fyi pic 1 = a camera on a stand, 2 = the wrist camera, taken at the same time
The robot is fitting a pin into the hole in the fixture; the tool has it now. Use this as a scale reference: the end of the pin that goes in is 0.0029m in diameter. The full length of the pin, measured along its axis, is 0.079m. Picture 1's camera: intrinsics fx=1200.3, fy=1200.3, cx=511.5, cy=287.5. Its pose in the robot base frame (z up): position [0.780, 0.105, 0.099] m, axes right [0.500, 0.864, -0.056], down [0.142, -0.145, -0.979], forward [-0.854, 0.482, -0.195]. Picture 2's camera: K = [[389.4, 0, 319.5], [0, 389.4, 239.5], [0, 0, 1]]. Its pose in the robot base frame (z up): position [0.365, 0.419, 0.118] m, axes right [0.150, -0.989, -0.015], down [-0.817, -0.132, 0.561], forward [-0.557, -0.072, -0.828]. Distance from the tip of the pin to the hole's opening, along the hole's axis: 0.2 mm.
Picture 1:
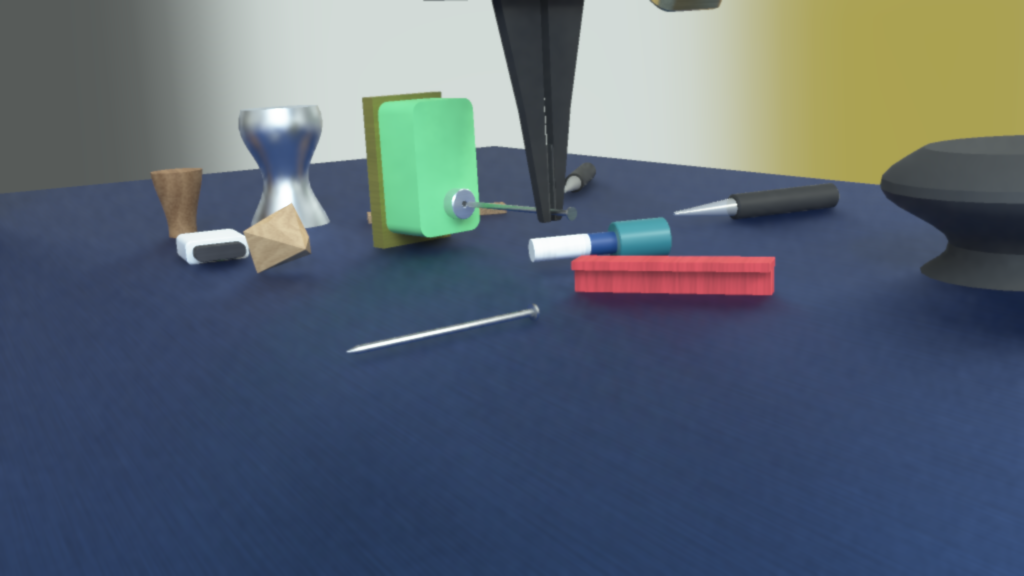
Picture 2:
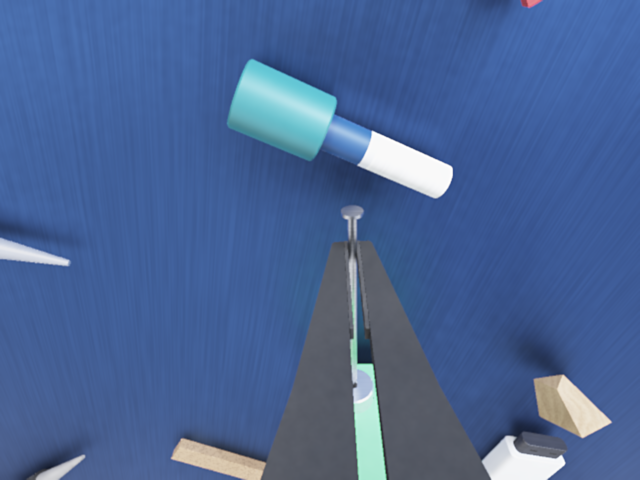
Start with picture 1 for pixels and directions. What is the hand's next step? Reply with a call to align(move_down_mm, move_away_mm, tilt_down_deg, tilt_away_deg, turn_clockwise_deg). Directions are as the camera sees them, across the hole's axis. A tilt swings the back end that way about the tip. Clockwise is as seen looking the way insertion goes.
align(0.1, 0.0, 0, 0, 0)
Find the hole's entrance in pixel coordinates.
x=464, y=204
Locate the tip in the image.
x=464, y=203
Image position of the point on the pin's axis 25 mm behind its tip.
x=496, y=206
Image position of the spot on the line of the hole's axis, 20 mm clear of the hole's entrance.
x=489, y=206
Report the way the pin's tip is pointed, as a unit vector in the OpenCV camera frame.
[-0.66, -0.11, 0.74]
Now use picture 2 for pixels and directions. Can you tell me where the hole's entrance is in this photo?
x=353, y=384
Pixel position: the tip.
x=353, y=384
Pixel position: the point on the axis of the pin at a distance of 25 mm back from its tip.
x=353, y=341
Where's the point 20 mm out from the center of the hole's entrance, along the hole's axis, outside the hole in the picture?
x=353, y=350
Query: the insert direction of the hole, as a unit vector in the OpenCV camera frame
[0.05, 0.83, 0.56]
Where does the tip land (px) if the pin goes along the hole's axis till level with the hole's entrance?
x=353, y=384
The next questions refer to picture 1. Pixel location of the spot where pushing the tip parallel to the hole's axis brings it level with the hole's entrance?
x=464, y=203
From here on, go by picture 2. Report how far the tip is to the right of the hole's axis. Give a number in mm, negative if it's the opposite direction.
0
